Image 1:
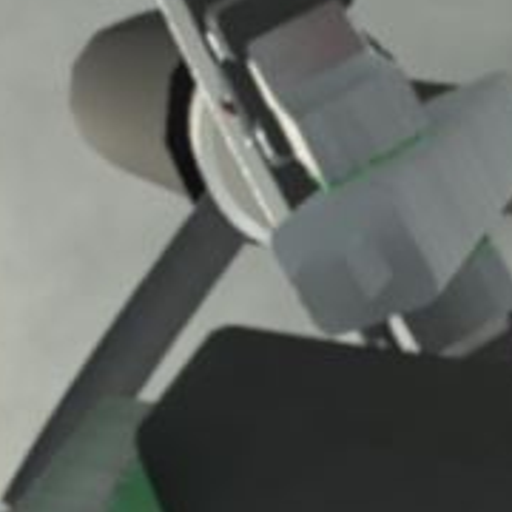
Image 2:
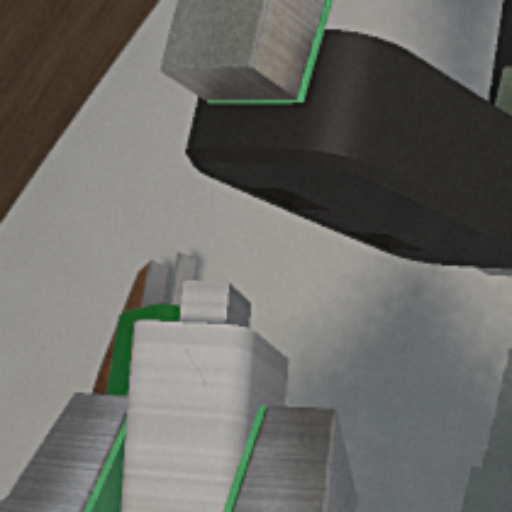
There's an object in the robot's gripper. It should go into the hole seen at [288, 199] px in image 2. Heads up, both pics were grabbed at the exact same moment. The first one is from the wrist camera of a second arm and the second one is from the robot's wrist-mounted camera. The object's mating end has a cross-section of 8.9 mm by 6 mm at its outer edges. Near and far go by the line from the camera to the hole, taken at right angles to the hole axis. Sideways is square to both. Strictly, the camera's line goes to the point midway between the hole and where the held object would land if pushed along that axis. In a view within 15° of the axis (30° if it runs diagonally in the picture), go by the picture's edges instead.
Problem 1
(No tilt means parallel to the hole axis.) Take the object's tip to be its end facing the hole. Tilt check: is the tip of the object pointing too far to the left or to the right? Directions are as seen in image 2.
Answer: left
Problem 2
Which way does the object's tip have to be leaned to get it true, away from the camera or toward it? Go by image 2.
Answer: Toward
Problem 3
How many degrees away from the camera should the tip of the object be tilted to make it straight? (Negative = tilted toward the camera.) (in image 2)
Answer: -9°
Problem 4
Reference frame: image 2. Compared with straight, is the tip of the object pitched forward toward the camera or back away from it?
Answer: The tip is pitched back away from the camera.
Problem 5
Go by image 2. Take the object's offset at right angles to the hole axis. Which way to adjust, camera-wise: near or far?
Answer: Far.
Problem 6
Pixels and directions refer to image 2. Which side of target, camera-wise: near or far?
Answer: Near.
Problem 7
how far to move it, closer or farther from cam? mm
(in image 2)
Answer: farther, 5 mm
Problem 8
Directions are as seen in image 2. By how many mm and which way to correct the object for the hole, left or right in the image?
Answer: 6 mm right
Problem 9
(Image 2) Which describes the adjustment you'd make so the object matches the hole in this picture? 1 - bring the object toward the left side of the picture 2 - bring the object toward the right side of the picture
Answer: 2
